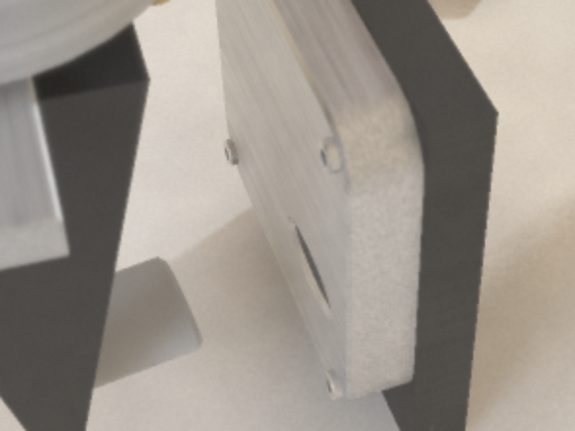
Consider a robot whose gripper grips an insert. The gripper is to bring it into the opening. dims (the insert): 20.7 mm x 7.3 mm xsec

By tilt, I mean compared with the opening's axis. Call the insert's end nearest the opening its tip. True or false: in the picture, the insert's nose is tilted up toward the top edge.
True
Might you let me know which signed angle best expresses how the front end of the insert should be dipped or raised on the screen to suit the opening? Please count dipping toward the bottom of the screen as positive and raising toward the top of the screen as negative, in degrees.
+4°
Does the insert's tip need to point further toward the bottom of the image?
Yes
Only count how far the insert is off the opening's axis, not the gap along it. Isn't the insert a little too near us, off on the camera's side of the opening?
Yes
